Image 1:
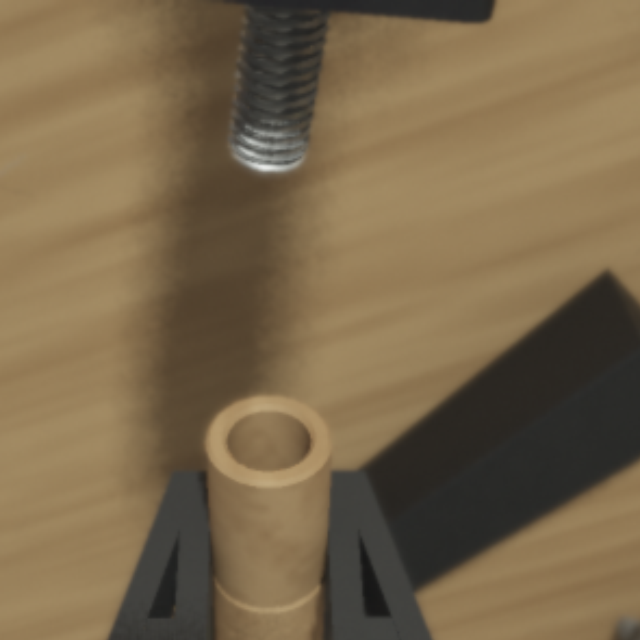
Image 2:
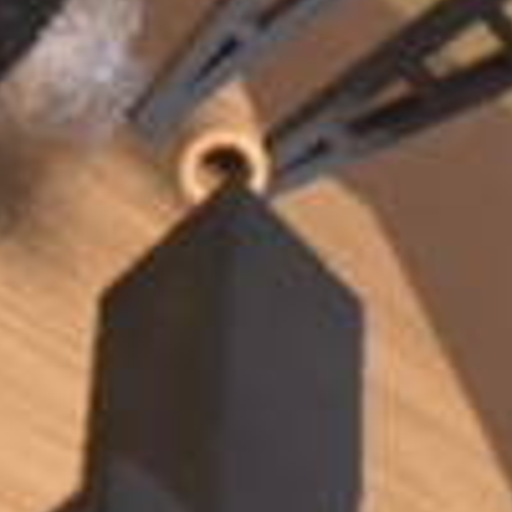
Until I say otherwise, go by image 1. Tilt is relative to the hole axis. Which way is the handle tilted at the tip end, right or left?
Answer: Left
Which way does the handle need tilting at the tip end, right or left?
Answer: Right
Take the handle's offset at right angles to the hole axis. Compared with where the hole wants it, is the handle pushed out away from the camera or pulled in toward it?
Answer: Pushed out
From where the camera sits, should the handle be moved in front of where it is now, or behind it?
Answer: in front
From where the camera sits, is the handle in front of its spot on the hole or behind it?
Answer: behind
